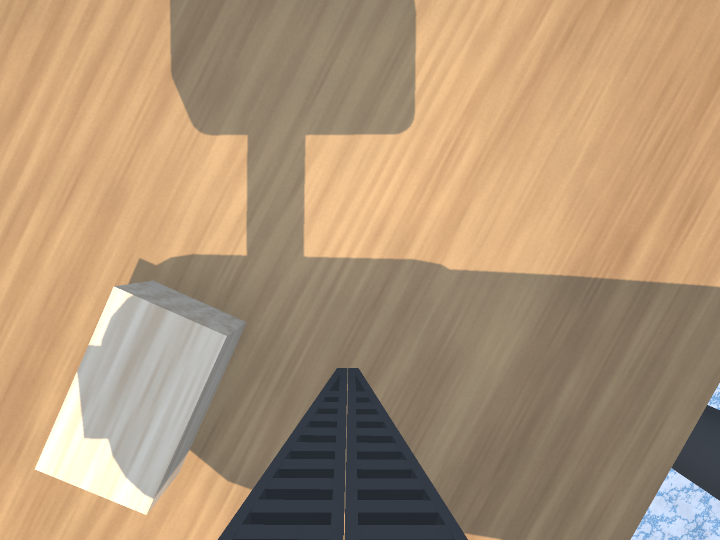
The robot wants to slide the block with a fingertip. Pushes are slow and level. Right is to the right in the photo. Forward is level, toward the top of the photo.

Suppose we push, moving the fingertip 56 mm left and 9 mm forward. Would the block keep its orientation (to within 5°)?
No.
